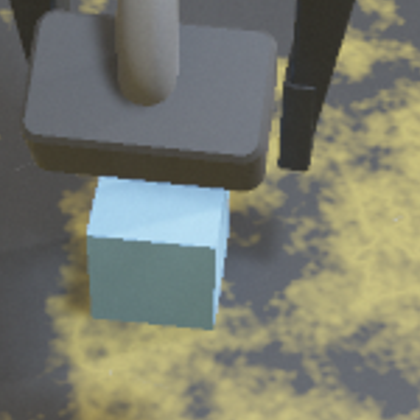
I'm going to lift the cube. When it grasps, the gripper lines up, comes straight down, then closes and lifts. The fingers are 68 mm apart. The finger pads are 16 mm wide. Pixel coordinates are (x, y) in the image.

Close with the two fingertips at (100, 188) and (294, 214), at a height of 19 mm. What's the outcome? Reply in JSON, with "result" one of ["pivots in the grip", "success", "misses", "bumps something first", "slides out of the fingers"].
{"result": "success"}
